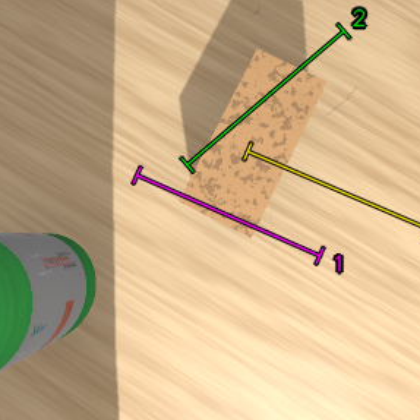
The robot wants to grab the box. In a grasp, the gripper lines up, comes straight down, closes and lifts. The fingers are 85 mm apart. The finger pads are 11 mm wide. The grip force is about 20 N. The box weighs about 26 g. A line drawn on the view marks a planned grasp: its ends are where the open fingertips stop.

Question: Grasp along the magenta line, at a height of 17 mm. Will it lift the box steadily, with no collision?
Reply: Yes.
